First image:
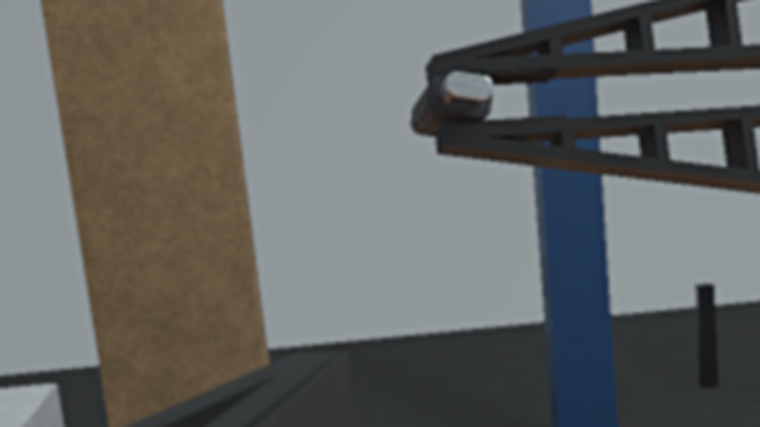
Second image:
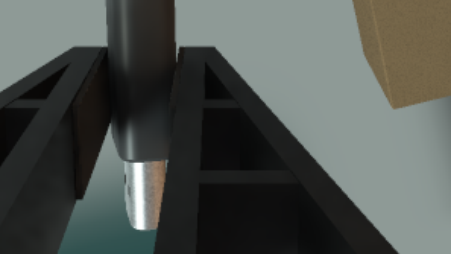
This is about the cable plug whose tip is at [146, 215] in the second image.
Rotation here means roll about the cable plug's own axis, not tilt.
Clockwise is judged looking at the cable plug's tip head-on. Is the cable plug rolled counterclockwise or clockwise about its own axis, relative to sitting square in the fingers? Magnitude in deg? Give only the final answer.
Clockwise, 12.6 degrees
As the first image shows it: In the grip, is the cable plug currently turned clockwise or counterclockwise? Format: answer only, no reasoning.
Clockwise
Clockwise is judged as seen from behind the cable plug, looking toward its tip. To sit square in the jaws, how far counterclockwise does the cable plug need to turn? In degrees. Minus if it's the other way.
-12.6
